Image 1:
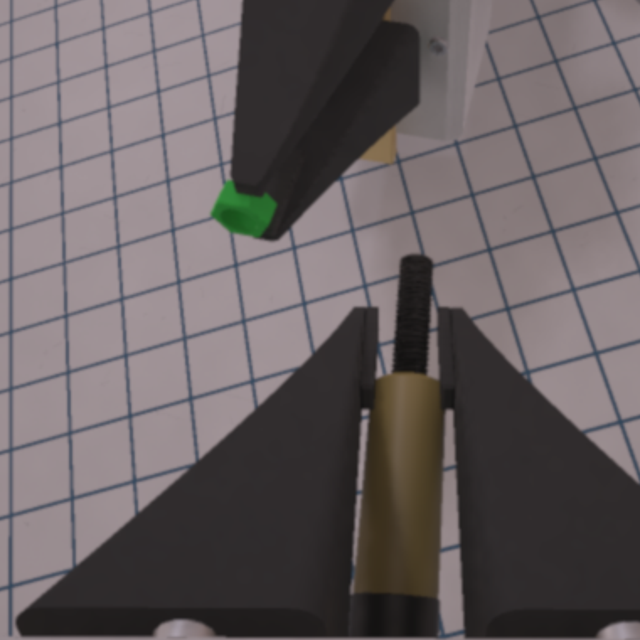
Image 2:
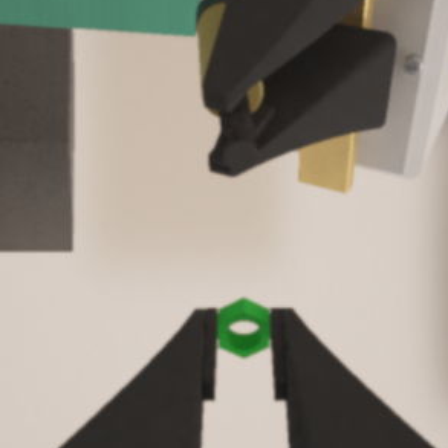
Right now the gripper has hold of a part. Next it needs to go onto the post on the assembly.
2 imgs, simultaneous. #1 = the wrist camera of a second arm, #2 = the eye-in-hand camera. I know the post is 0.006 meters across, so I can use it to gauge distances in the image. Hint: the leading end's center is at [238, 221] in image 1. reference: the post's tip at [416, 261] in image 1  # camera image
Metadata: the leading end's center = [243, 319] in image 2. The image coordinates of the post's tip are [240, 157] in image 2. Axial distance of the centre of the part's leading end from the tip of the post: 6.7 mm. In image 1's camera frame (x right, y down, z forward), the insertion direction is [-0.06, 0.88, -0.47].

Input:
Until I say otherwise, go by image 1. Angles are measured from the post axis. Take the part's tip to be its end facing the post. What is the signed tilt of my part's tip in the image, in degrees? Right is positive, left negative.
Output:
-10°

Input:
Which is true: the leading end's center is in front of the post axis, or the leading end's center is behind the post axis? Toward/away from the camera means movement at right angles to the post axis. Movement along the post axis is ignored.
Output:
Behind

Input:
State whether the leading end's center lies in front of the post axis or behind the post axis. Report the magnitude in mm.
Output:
6.1 mm behind

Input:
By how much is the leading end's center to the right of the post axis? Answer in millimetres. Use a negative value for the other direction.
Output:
-31.6

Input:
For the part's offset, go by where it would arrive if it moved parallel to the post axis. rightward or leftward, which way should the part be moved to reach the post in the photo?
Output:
rightward

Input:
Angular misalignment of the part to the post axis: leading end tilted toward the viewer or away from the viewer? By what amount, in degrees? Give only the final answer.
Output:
2° toward
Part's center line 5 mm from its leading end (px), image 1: [247, 199]
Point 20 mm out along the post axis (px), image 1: [422, 165]
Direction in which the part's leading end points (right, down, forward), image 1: [-0.23, 0.83, -0.51]
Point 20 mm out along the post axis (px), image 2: [250, 232]
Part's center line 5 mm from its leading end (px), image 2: [244, 335]
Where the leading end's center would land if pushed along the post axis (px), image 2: [241, 295]
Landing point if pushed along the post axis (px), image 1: [231, 253]

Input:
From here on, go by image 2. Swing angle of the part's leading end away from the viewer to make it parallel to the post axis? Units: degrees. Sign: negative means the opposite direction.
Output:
-10

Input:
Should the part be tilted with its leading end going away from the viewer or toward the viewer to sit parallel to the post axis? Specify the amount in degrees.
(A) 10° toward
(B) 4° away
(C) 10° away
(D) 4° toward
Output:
A

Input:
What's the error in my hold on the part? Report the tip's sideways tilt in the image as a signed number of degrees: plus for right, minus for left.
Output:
3°

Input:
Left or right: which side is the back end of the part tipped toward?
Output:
Left
